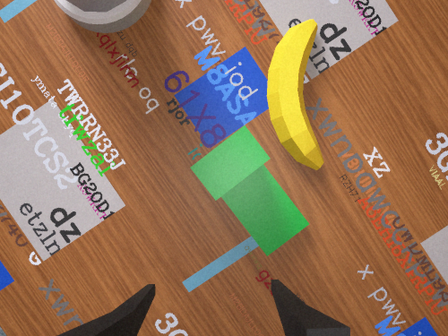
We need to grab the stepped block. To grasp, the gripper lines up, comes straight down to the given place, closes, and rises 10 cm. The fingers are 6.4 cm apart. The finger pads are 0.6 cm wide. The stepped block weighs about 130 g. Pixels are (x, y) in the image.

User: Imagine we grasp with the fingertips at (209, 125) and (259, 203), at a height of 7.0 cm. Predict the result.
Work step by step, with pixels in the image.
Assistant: Way in: clear.
The fingers overlap it by 0.4 cm from their tips.
Width at the pads: 2.8 cm
Once gripped, the pads press on it about 5° from head-on.
Weight: about 130 g
Center of mass: (241, 178), 1.6 cm horizontally from the middle of where it's gripped
The pads can hold that.
Answer: It's held firmly, and lifts cleanly.
